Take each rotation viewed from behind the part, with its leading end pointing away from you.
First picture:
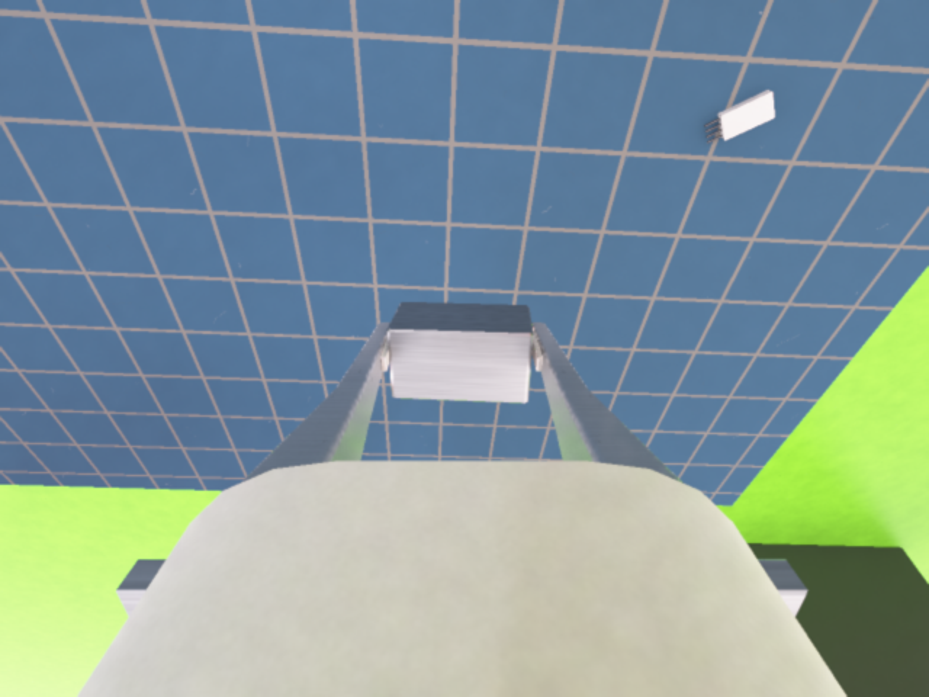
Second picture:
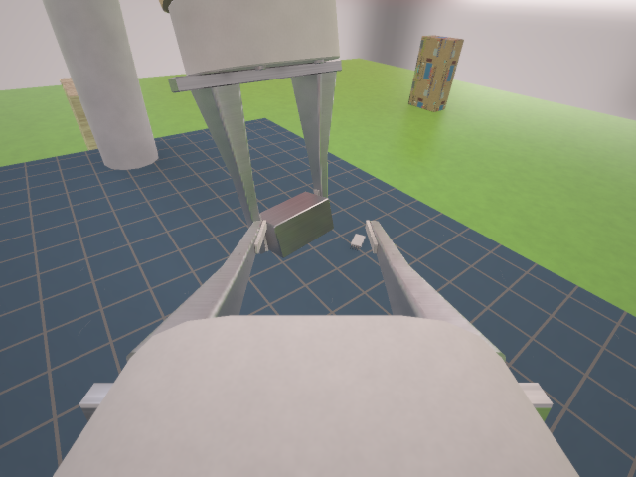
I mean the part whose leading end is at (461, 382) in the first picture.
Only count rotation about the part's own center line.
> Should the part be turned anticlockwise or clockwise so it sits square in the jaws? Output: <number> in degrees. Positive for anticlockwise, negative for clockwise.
4

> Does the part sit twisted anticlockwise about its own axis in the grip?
no

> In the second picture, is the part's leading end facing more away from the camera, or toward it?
toward

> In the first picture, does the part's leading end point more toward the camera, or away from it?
away
